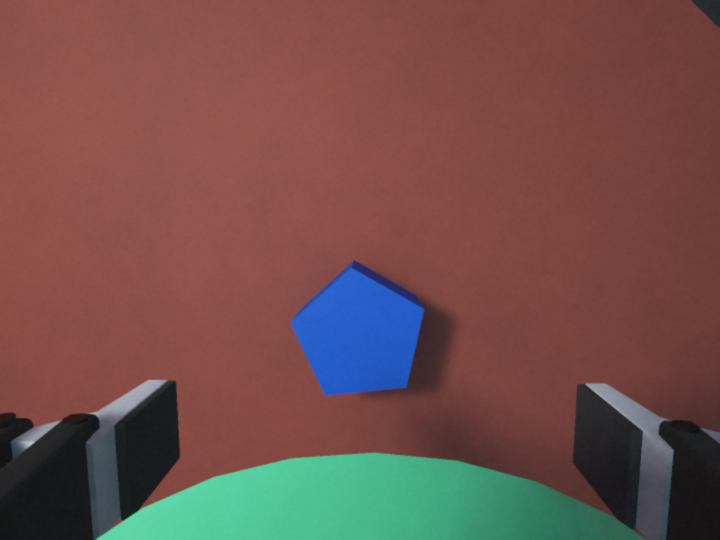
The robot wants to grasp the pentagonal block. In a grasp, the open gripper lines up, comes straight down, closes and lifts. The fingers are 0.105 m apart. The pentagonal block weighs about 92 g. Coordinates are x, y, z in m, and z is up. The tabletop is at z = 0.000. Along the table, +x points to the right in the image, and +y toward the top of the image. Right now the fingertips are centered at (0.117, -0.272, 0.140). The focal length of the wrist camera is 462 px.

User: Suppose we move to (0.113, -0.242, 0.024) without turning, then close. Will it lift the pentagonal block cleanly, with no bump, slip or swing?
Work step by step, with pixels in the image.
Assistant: Open fingertips: (263, 262) and (470, 262)
Their height above the table: 0.024 m
Way in: clear.
The fingers overlap it by 0.012 m from their tips.
They meet a corner or a slope.
That's too steep for friction to hold.
Answer: No
